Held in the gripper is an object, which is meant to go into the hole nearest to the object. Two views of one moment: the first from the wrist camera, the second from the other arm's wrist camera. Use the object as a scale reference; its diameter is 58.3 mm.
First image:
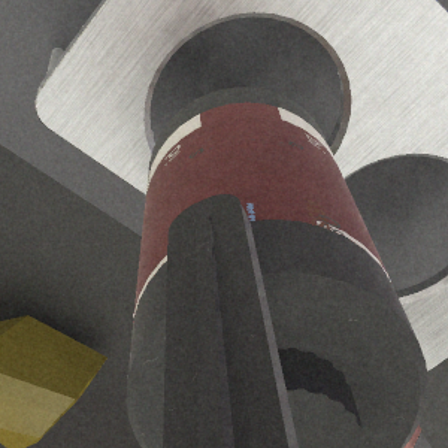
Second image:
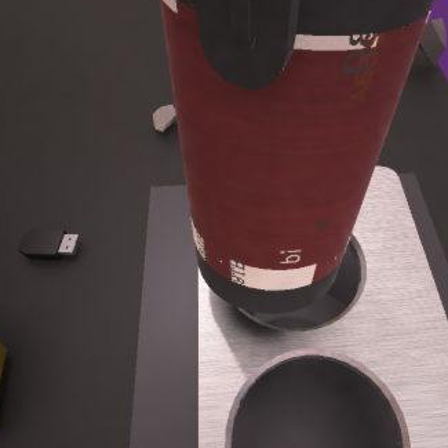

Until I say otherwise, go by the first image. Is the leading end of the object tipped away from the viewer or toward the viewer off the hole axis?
Away
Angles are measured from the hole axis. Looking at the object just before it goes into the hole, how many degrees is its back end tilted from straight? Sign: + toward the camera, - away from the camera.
+8°
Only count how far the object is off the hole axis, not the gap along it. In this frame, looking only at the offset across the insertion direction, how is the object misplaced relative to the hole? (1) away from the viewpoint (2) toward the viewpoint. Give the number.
1
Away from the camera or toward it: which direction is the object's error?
Away from the camera.
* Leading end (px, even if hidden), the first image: (238, 175)
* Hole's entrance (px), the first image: (247, 117)
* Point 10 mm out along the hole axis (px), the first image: (251, 131)
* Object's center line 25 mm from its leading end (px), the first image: (244, 208)
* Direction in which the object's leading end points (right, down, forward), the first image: [0.02, -0.53, 0.85]
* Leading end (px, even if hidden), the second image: (268, 256)
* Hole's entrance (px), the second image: (293, 262)
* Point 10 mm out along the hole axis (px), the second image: (294, 250)
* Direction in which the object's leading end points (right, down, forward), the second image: [-0.07, 0.58, 0.81]
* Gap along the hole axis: 14.9 mm
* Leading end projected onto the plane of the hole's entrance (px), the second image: (267, 274)
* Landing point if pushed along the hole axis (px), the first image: (234, 153)
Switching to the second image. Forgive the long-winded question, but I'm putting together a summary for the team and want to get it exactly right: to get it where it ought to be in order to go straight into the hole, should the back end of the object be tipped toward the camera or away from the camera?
Toward
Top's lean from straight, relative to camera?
7° away from the camera.
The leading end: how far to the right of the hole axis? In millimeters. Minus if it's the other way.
-11.1
